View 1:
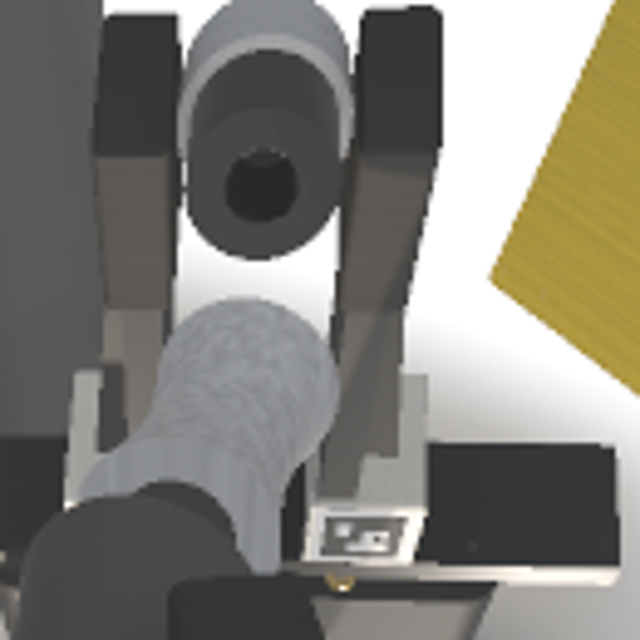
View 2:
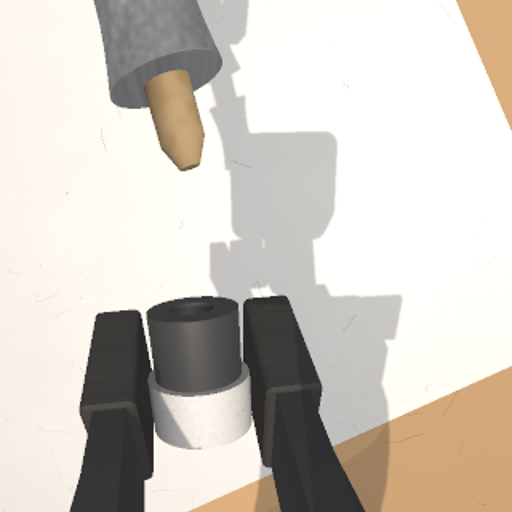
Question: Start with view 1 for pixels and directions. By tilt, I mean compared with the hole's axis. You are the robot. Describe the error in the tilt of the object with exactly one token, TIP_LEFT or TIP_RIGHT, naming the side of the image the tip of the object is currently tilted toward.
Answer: TIP_RIGHT

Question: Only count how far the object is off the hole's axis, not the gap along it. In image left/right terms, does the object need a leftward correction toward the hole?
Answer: Yes

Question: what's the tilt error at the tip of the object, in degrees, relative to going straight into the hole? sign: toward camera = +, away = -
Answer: -9.7°

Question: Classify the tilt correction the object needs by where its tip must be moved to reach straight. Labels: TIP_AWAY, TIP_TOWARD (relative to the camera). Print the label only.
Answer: TIP_TOWARD

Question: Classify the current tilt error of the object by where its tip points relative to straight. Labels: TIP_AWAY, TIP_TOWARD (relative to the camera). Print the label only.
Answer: TIP_AWAY

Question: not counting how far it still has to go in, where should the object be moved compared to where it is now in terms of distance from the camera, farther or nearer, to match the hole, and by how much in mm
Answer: nearer, 2.8 mm

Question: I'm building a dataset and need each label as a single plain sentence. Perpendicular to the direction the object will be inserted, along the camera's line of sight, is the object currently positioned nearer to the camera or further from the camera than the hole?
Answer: It is positioned further from the camera.
